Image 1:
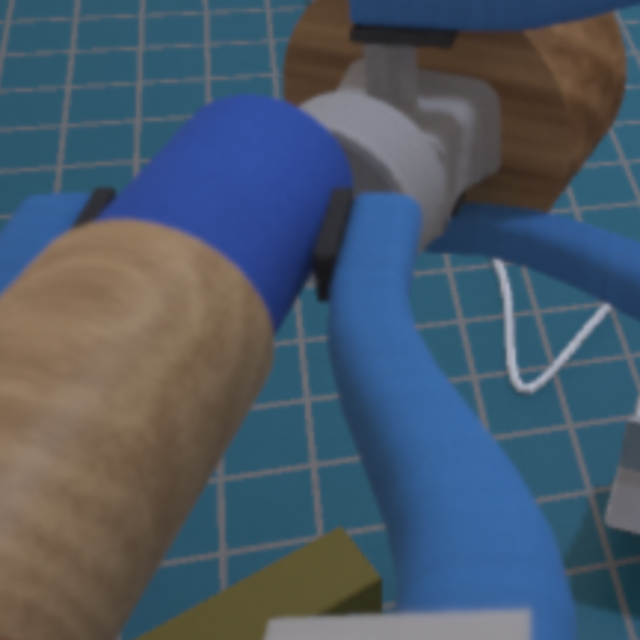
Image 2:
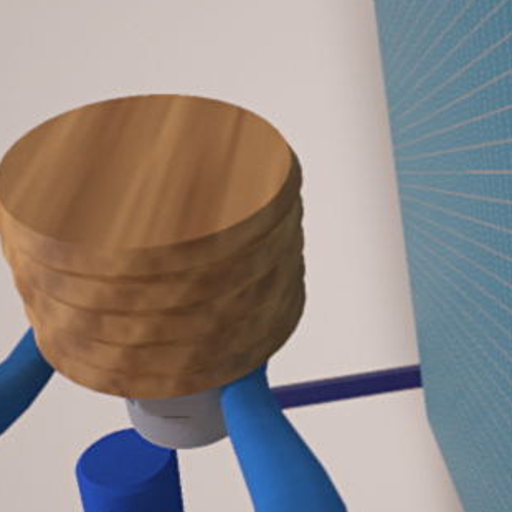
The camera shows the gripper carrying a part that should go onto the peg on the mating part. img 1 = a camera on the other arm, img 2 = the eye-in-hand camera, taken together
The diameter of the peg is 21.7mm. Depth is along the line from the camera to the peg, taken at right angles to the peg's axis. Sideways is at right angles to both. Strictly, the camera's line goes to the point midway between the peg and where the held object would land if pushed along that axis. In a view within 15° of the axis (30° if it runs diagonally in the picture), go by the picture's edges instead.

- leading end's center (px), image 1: (326,212)
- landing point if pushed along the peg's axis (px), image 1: (282,282)
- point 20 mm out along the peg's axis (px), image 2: (114,386)
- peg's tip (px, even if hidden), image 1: (268,170)
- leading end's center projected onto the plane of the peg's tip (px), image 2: (200,456)
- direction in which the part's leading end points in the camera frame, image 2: [-0.09, 0.76, 0.65]
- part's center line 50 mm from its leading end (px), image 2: (160,215)
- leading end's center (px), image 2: (194,398)

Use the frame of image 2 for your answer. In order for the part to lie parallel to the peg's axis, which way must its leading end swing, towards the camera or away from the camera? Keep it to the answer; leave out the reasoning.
towards
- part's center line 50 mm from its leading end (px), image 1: (474,69)

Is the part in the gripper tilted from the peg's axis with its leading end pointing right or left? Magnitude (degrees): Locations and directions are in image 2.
right, 4°

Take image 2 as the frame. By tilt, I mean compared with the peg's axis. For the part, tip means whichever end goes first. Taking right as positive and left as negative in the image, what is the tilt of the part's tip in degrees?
4°
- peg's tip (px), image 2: (126,456)
